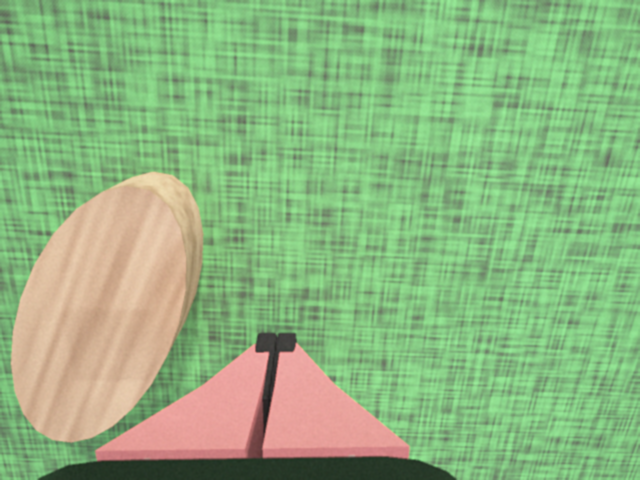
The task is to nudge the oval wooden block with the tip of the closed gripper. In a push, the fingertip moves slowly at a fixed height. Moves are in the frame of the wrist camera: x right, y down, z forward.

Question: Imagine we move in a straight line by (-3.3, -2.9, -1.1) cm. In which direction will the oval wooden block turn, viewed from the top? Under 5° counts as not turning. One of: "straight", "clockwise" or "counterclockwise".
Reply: counterclockwise

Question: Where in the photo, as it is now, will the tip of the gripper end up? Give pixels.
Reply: (160, 269)

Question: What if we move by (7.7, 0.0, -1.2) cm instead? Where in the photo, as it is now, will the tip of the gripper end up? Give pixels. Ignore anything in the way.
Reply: (542, 369)

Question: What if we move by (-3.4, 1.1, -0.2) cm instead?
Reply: (168, 395)
